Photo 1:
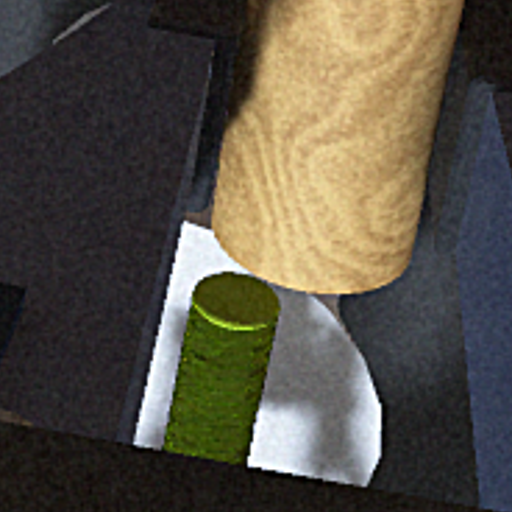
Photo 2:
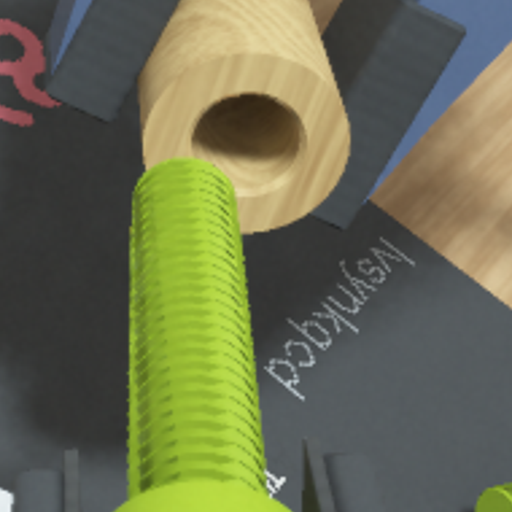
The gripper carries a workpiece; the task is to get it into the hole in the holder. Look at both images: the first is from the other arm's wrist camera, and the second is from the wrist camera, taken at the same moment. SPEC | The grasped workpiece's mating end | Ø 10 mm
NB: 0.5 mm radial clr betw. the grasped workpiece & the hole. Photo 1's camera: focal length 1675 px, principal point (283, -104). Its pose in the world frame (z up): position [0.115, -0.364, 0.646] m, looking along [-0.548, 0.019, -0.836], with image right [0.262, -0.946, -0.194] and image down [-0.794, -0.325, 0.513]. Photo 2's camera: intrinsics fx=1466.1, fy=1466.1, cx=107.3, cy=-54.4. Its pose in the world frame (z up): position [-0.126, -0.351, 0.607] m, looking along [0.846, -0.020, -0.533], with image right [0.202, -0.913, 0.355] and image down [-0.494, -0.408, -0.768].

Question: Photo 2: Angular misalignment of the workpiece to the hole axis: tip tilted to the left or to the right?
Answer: Right

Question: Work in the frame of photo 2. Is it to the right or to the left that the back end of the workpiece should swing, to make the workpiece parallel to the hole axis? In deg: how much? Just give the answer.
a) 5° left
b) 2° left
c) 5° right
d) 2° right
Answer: d

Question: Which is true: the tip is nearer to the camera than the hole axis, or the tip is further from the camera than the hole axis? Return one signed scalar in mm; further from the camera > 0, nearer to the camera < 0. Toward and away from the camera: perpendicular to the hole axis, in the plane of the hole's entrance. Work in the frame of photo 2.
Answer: -1.8

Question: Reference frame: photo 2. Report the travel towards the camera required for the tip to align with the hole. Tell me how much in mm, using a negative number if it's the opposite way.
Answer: -1.8
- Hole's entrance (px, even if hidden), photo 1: (311, 233)
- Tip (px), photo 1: (236, 297)
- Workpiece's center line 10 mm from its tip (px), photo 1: (221, 372)
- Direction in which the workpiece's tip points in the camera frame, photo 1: [0.18, -0.91, -0.38]
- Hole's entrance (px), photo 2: (246, 145)
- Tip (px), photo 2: (183, 199)
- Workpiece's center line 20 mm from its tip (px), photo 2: (190, 333)
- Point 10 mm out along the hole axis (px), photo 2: (257, 199)
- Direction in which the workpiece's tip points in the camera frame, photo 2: [0.02, -0.39, 0.92]
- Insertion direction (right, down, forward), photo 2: [-0.01, -0.39, 0.92]
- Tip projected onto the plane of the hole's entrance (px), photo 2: (177, 140)
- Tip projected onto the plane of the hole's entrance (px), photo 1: (251, 209)

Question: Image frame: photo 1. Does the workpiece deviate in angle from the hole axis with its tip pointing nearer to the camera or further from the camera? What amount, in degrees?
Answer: 1° nearer
